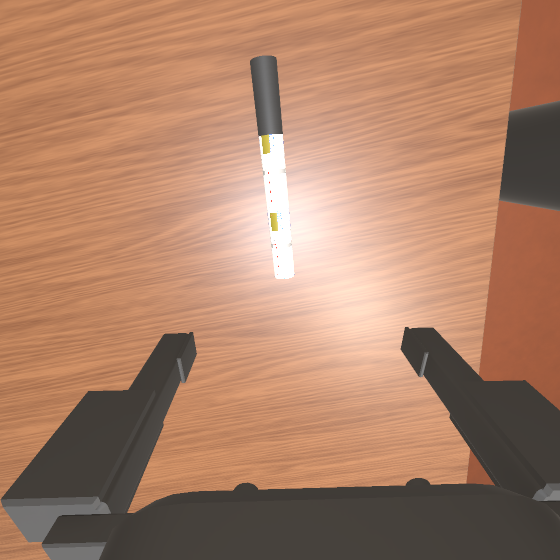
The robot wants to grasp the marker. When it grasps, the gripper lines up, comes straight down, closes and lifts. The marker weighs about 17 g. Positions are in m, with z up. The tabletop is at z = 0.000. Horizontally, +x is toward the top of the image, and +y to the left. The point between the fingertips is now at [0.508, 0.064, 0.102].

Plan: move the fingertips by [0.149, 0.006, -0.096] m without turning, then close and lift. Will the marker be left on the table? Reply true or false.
true
